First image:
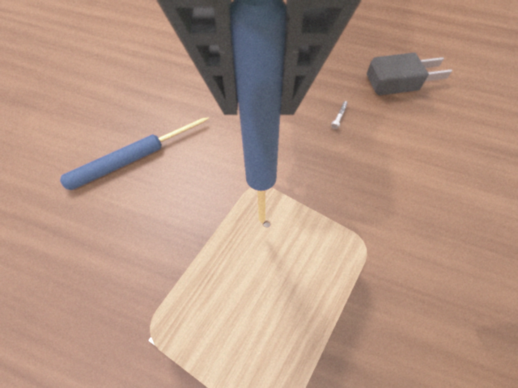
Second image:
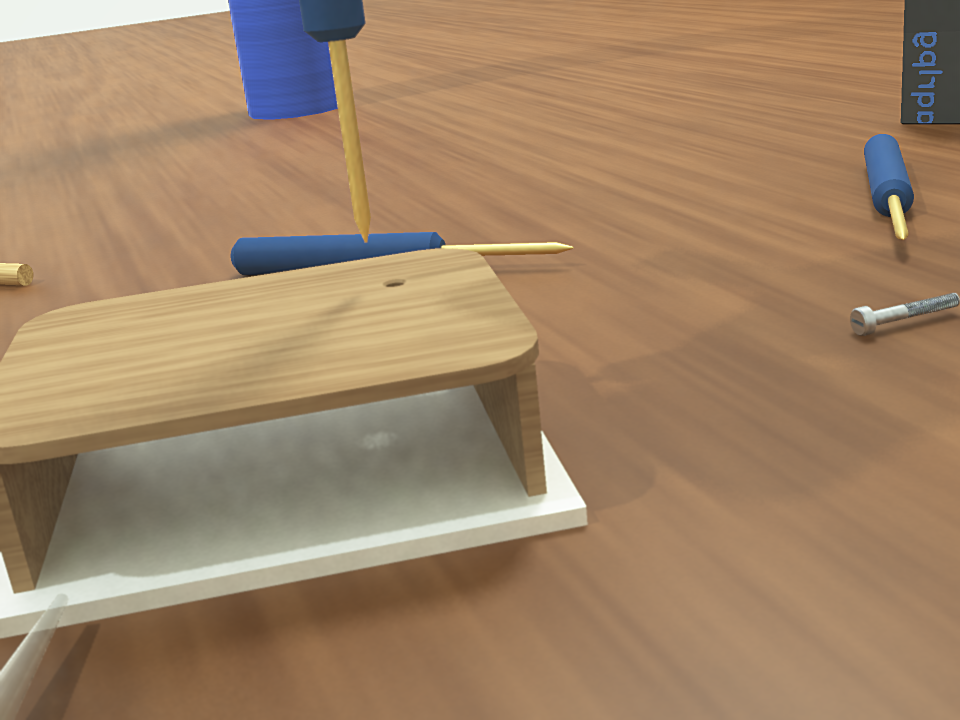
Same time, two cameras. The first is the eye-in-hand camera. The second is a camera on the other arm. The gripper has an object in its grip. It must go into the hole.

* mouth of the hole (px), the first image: (267,223)
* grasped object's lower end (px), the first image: (262,223)
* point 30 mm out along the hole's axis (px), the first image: (268,191)
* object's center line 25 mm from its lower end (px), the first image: (261,194)
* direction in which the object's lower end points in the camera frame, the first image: [0.02, 0.49, 0.87]
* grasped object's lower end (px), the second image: (366,242)
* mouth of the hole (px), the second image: (394,282)
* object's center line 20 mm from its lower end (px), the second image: (349,127)
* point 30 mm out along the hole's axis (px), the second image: (370,113)
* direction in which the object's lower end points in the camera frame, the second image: [0.11, 0.93, 0.35]
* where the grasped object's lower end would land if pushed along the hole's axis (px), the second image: (372,286)
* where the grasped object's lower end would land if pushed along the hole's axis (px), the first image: (261,230)

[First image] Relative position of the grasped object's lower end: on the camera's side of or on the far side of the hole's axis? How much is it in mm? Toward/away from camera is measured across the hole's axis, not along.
3 mm to the camera's side

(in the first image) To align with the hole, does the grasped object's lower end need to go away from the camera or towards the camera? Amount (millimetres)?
3 mm away

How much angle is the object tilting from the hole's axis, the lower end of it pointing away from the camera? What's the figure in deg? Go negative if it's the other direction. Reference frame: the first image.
-1

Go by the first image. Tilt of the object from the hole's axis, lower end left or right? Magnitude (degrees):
1° right

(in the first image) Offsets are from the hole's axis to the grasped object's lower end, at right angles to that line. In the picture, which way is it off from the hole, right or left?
left

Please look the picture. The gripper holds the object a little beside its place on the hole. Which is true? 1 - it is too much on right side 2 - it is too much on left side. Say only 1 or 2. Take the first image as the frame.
2
